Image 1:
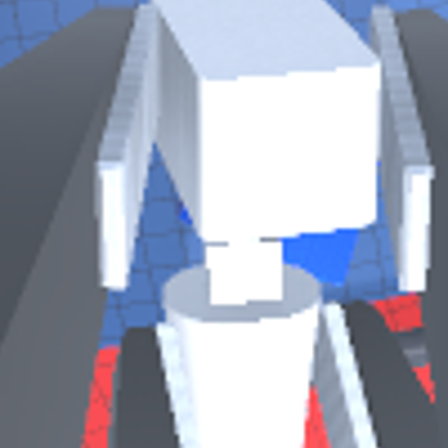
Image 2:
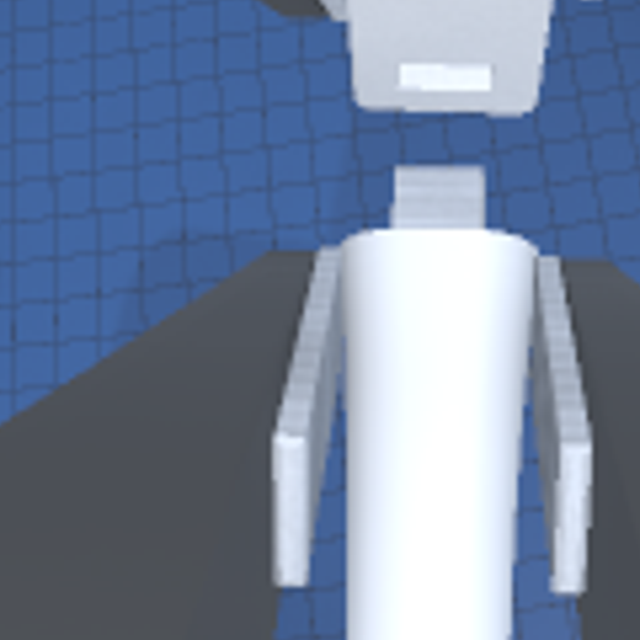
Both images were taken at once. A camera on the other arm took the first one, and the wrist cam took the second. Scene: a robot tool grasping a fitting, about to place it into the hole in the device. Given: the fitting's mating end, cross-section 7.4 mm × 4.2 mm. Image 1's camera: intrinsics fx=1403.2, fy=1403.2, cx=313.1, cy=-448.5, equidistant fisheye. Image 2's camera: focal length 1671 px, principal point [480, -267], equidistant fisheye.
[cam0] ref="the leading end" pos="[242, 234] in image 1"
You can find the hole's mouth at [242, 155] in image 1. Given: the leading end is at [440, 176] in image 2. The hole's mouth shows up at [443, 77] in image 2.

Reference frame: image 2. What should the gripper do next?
Turn the fitting 4° clockwise, as seen from its tail end. Then slide it straight in.
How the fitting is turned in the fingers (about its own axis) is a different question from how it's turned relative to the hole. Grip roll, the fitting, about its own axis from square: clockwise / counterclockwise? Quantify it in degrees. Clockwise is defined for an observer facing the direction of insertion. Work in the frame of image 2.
Unclear from this view: somewhere between 15° clockwise and 13° counterclockwise. A closer look or another angle would help.
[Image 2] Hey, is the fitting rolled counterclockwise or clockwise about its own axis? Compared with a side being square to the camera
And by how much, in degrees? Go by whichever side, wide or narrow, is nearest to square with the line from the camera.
Can't tell exactly from this view: somewhere between 5° clockwise and 24° counterclockwise. I'd look again from closer, or from another side.
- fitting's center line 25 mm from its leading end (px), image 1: [242, 425]
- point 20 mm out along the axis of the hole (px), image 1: [242, 320]
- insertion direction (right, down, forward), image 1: [0.02, -1.00, -0.02]
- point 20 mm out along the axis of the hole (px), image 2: [437, 297]
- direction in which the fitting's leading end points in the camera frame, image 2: [0.02, -0.80, 0.60]
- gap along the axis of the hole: 9.3 mm
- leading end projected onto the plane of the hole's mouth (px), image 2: [443, 77]
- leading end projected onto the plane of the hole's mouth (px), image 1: [242, 155]
